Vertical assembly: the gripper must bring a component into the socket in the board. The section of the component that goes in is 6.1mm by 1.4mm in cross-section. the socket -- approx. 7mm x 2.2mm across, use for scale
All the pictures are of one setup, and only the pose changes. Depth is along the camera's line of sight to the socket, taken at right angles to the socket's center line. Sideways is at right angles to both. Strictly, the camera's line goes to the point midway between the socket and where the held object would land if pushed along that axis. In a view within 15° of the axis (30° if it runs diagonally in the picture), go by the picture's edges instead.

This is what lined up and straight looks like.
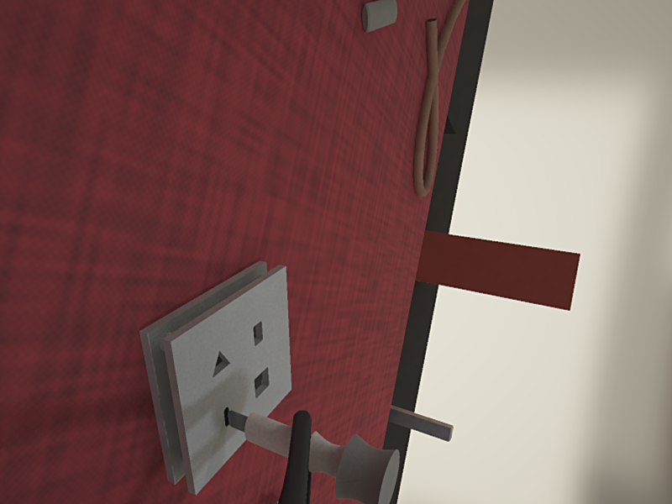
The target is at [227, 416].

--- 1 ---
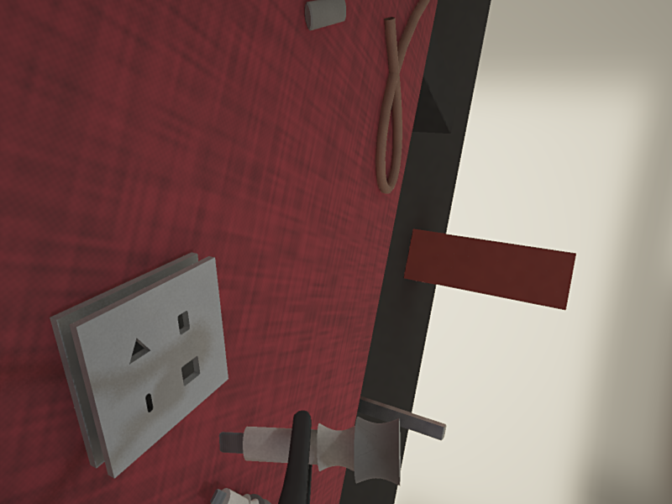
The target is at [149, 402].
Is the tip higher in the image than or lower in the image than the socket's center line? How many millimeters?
2.0 mm lower

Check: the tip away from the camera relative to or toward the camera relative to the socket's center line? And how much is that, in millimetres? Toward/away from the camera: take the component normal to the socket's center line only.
2.4 mm away

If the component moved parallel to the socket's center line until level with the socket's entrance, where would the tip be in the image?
[150, 411]

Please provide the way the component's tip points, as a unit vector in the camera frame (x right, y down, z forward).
[-0.99, 0.02, 0.16]

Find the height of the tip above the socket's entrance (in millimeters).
28.4

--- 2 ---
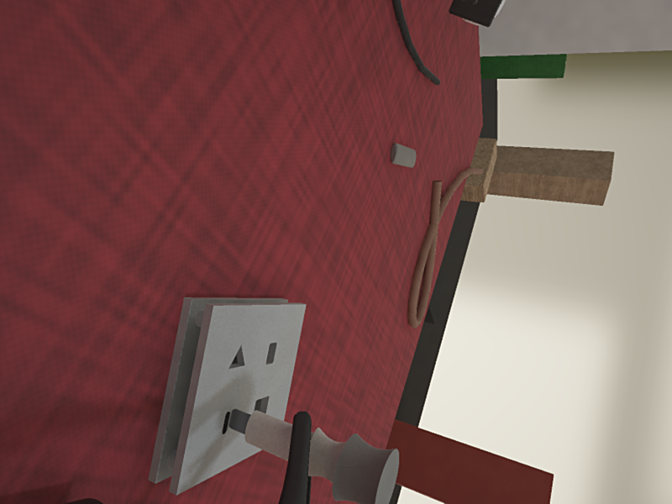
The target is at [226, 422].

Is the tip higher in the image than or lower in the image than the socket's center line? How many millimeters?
1.9 mm higher

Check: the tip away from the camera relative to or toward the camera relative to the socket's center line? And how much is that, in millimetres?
1.3 mm away

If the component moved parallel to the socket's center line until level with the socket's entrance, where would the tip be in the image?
[231, 417]

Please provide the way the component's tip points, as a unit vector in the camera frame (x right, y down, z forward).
[-0.88, -0.15, 0.46]

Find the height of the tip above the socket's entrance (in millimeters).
0.2

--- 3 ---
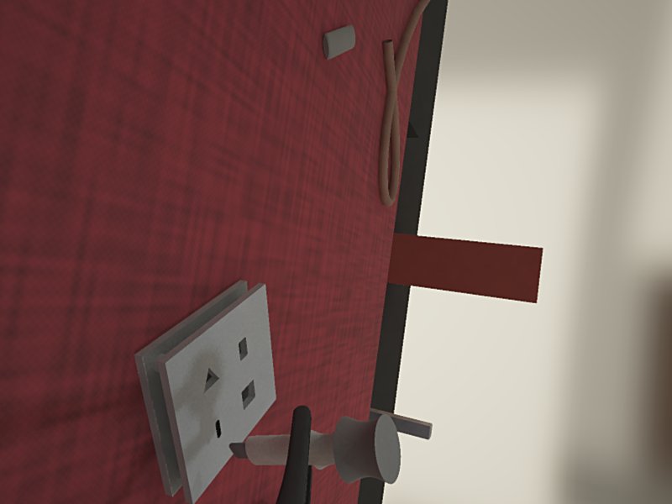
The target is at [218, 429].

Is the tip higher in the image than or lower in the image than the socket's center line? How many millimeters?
4.6 mm lower

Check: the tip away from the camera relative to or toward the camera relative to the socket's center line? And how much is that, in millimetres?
3.9 mm toward

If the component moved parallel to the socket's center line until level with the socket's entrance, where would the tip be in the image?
[206, 442]

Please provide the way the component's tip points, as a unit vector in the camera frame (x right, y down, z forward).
[-0.87, 0.21, 0.44]

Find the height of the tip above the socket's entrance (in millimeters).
9.9

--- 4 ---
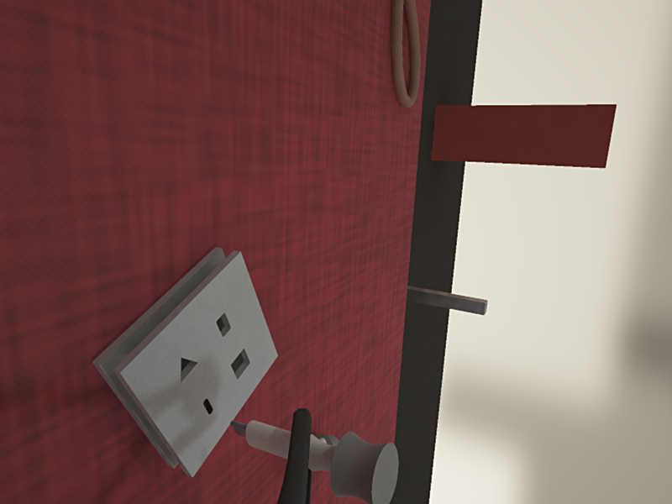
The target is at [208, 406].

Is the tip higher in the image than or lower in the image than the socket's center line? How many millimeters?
2.8 mm lower

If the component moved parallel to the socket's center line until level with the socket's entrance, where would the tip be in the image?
[206, 416]

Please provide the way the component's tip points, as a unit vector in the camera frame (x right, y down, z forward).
[-0.86, -0.04, 0.51]

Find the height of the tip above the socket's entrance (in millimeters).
11.3

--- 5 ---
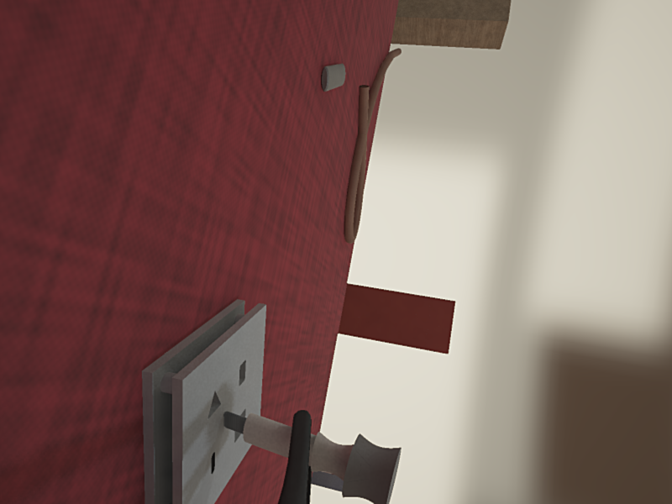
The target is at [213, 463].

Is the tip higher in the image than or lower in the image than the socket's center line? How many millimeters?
12.1 mm higher

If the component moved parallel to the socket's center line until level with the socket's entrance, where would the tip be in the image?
[224, 418]

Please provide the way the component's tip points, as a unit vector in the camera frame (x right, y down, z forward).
[-0.94, -0.20, 0.29]

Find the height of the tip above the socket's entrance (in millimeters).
0.3
